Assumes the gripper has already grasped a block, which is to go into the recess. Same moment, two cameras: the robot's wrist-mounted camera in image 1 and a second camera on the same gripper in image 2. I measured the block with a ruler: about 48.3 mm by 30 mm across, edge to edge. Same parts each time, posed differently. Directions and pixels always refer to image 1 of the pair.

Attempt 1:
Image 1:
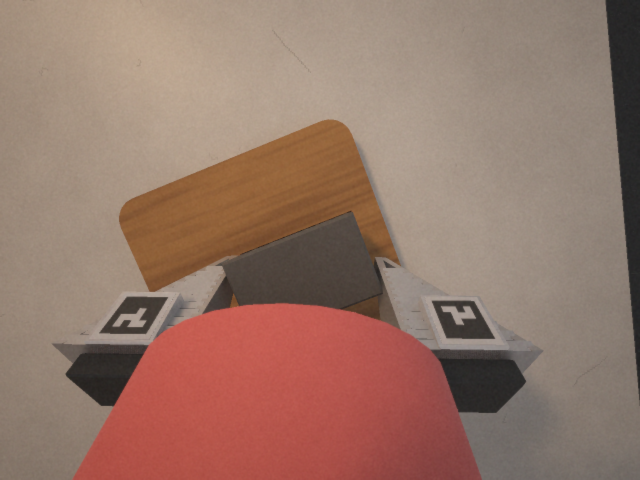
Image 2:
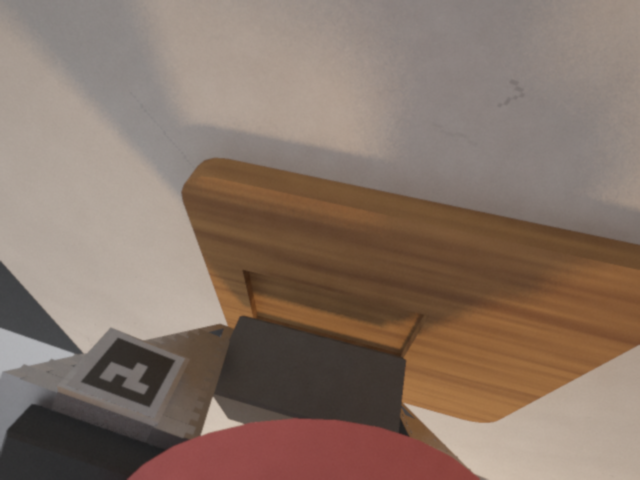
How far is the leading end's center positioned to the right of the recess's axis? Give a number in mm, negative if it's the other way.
-1
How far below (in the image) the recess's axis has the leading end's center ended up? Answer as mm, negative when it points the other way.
-3
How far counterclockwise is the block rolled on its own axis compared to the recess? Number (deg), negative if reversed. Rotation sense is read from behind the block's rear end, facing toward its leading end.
0
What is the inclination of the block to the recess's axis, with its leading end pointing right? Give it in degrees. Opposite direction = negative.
0
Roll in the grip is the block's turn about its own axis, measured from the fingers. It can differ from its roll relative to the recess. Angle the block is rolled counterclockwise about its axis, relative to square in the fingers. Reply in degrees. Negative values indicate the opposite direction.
22
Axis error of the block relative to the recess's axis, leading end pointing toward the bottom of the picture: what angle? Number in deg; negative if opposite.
0
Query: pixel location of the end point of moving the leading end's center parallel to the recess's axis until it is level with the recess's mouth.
[307, 262]
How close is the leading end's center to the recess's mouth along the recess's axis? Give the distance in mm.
10 mm

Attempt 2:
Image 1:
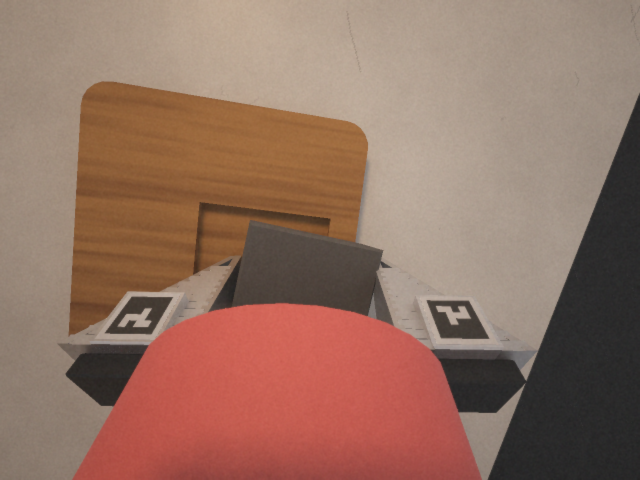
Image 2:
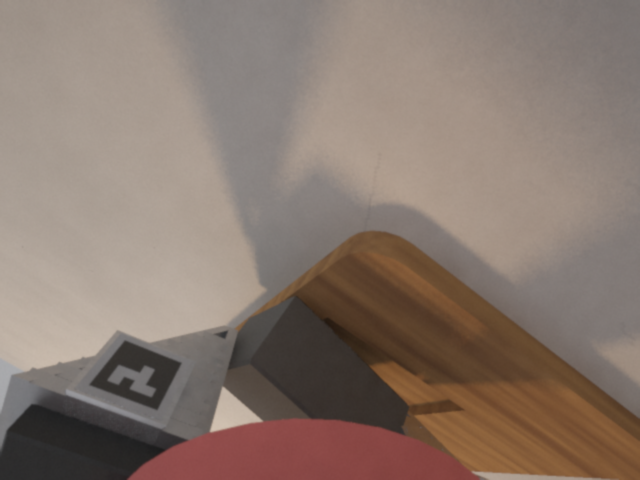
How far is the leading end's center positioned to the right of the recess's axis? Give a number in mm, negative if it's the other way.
16
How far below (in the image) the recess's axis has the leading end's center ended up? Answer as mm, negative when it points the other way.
6
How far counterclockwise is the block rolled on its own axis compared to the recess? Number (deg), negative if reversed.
-6
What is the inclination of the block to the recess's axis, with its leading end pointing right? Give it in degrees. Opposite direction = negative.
-8
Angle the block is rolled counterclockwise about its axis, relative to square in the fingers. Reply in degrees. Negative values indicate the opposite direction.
-12
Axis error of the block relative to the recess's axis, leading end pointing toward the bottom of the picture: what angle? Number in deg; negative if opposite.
-1
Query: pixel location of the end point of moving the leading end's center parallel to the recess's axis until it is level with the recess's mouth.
[300, 265]
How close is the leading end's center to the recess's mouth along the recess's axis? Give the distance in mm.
4 mm

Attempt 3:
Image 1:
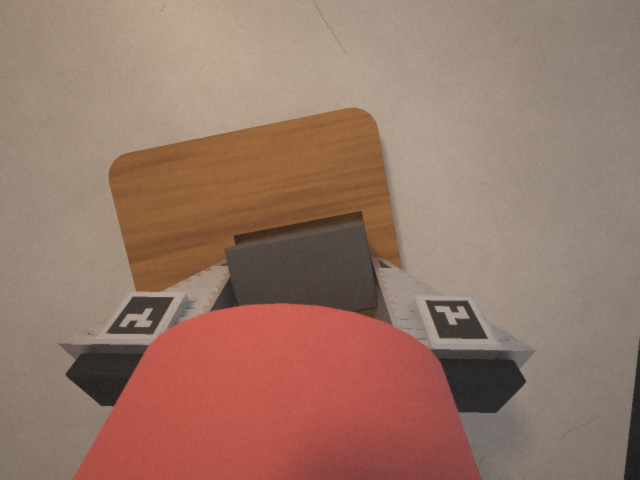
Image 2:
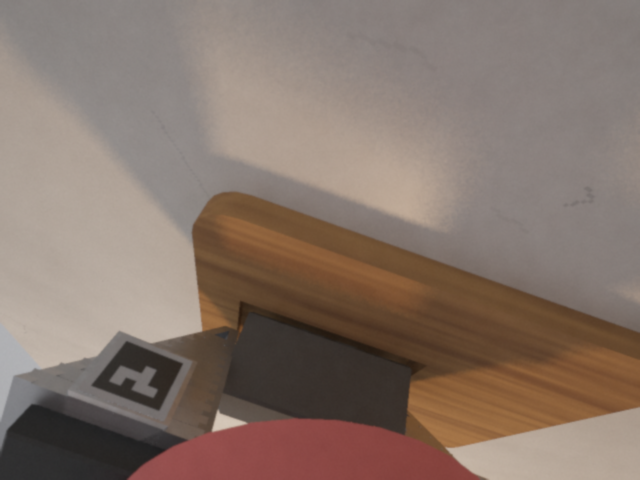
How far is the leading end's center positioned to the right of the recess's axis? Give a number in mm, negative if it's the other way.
0
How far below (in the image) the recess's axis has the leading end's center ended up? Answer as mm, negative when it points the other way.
1
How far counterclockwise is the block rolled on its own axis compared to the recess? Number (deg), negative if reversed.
0
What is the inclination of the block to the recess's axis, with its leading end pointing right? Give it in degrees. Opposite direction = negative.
0
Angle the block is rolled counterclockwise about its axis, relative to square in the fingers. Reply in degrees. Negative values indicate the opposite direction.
11
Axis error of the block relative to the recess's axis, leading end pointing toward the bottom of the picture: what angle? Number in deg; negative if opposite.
0
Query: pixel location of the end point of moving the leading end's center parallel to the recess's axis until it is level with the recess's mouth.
[305, 267]
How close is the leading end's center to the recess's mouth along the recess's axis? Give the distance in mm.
0 mm

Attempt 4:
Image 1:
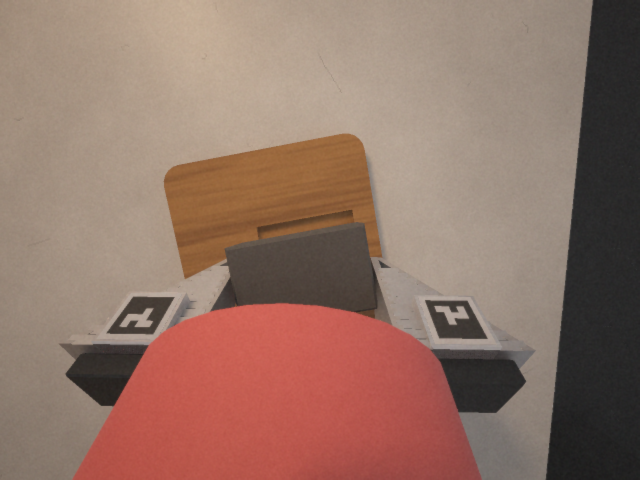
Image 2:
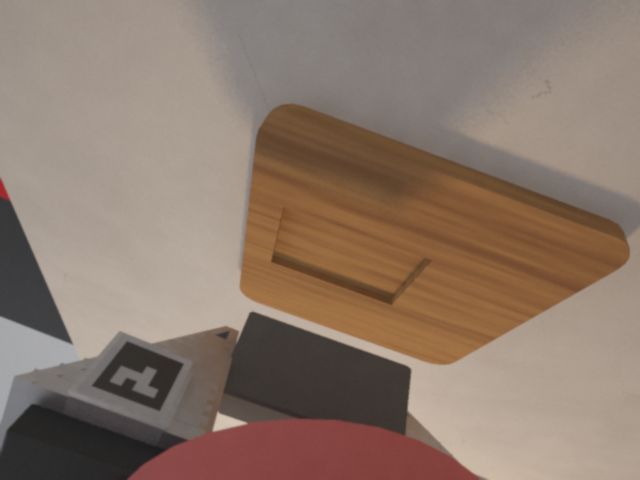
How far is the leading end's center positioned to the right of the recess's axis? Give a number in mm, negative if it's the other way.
0
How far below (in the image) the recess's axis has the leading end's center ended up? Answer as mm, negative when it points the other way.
2
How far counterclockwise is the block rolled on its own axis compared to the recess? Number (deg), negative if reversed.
0
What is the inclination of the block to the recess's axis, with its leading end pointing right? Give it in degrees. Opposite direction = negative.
0
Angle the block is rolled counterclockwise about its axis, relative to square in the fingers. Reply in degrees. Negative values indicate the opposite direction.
11
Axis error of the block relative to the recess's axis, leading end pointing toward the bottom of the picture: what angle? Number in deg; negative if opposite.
0
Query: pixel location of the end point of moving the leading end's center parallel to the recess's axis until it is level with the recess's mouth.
[310, 254]
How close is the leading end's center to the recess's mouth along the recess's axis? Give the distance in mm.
39 mm

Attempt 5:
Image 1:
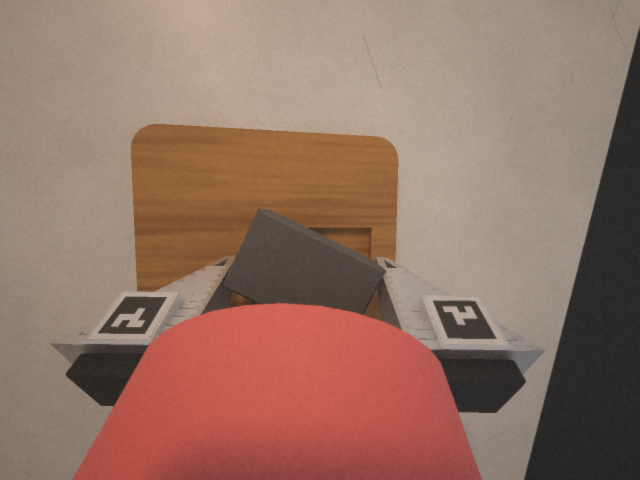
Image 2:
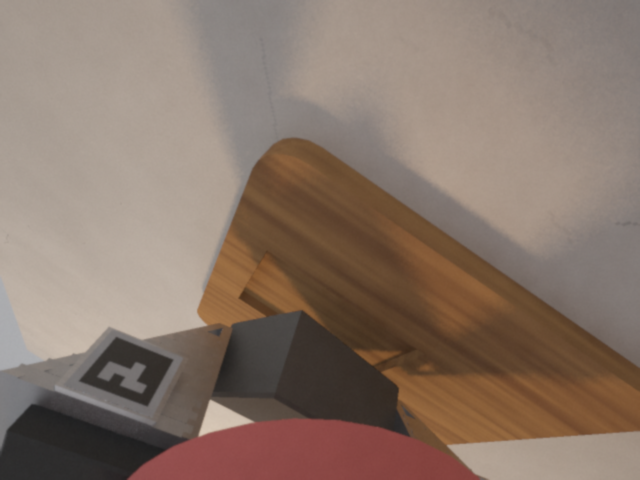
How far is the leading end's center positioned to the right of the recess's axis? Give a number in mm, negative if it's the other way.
-4
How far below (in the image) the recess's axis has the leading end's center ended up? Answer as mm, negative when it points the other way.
-2
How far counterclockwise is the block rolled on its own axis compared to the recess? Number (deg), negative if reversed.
-26
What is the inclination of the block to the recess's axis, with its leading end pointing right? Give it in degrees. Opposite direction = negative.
9
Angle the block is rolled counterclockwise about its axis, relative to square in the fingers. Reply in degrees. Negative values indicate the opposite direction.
-26
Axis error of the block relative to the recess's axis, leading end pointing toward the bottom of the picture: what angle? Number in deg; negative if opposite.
0
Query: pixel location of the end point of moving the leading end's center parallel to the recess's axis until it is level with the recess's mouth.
[305, 263]
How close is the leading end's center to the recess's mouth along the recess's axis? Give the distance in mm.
9 mm

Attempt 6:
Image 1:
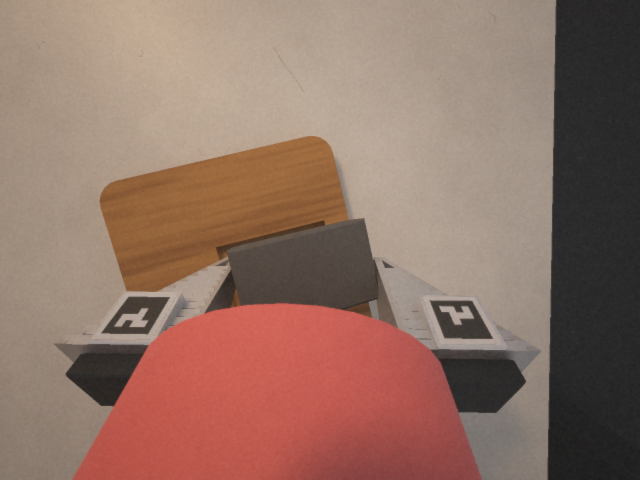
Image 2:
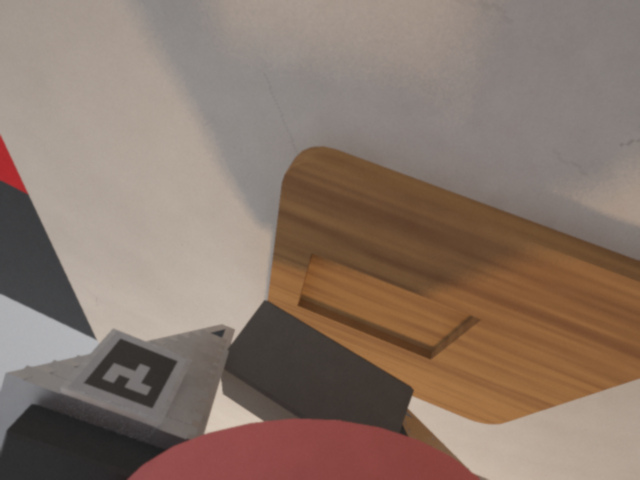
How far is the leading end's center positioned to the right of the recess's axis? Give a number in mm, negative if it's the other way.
10
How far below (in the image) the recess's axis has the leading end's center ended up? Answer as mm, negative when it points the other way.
-4
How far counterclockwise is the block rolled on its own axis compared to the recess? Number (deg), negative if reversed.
-1
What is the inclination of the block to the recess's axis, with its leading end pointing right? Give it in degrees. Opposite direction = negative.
-9
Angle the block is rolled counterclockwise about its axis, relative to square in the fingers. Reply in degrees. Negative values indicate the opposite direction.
14
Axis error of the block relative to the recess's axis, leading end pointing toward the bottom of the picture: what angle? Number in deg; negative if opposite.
2
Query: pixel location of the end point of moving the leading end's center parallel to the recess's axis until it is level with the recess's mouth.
[300, 260]
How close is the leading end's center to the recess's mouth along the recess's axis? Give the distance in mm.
21 mm
